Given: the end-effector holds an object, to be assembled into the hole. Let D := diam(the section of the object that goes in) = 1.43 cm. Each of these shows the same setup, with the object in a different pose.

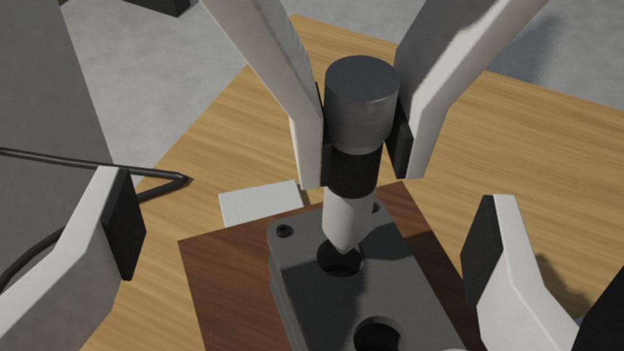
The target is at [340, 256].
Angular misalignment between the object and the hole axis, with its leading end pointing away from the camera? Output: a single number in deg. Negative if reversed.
0
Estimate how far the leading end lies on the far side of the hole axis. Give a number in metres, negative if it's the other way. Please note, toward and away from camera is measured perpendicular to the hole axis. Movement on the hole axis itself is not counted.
0.000
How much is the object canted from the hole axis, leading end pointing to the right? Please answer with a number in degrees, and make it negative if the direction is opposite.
0
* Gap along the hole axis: 0.004 m

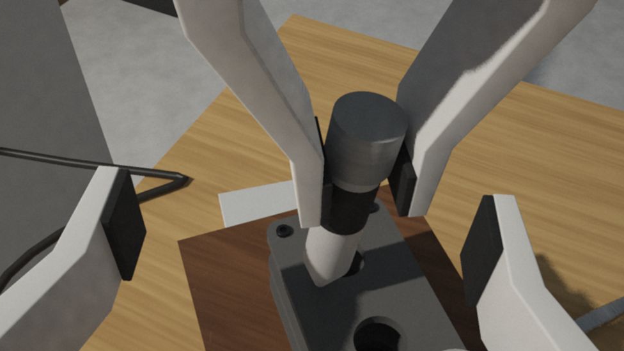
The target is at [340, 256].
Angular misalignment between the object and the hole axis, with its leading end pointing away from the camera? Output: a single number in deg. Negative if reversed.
-2
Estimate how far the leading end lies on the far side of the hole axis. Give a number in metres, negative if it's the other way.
-0.011
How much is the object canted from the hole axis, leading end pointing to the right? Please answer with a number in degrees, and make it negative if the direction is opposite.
-7
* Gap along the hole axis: 0.001 m

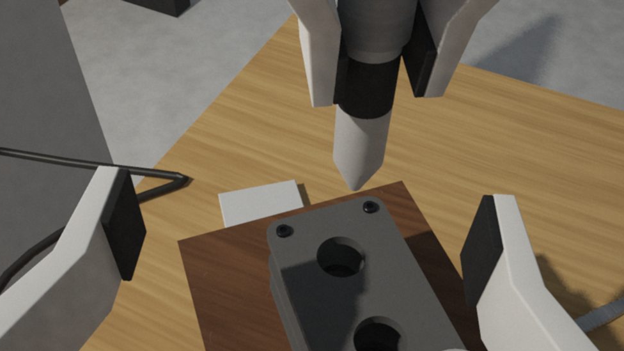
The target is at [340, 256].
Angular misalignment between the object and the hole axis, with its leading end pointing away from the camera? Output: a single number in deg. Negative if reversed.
0
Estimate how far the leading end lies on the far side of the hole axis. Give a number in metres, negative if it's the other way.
0.008
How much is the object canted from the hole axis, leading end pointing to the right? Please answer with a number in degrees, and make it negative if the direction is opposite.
0
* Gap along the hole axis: 0.025 m

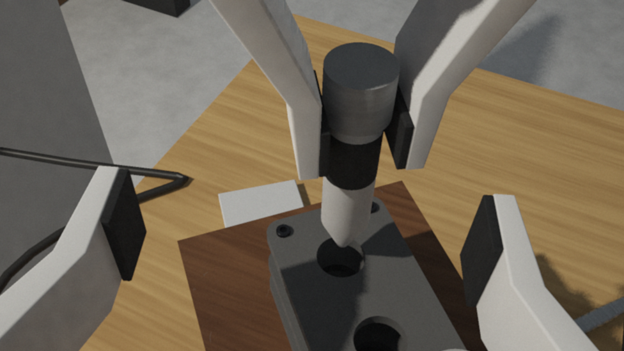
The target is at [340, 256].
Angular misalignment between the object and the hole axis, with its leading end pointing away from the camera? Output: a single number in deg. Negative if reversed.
0
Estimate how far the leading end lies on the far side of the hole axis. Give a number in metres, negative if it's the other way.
0.000
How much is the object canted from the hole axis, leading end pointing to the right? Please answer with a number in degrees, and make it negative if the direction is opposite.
0
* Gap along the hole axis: 0.008 m

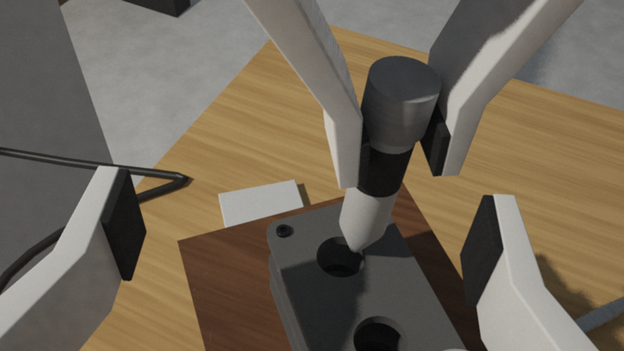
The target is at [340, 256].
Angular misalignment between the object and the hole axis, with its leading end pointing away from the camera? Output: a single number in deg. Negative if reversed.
-1
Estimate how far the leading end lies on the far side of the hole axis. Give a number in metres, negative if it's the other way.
0.002
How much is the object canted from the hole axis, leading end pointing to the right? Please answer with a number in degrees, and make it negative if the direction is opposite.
-5
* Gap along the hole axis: 0.003 m
